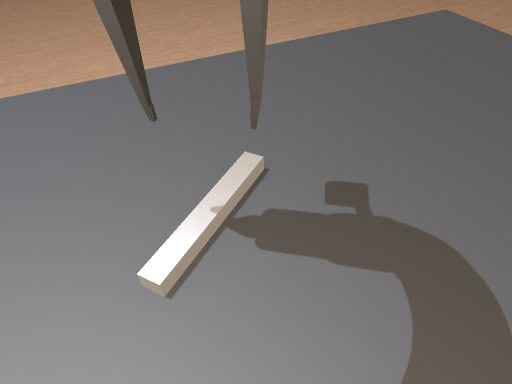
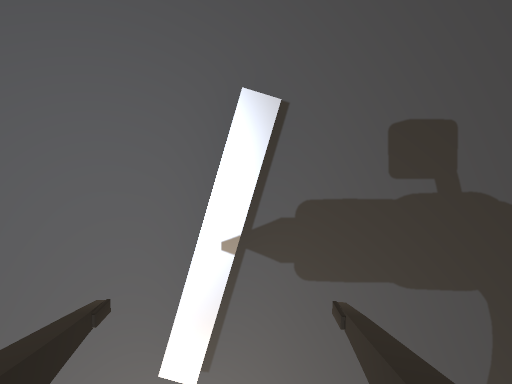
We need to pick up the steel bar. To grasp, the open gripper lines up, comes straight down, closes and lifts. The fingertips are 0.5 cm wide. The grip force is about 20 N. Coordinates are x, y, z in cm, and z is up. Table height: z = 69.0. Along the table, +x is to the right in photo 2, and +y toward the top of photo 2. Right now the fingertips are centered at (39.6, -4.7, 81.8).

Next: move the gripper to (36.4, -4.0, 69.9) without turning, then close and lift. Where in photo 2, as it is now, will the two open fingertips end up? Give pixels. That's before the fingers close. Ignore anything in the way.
(124, 233) and (250, 234)

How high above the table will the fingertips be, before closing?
0.9 cm

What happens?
It's held firmly, and lifts cleanly.

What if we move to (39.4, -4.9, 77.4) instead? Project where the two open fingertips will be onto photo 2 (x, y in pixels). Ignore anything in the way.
(137, 276) and (309, 278)

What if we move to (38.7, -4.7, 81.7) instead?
(87, 304) and (307, 306)

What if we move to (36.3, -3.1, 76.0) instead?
(87, 237) and (249, 239)

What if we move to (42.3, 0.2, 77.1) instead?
(193, 176) and (365, 179)

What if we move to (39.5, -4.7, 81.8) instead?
(106, 305) and (327, 307)

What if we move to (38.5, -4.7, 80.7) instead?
(92, 295) and (299, 297)

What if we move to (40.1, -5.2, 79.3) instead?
(141, 295) and (331, 297)
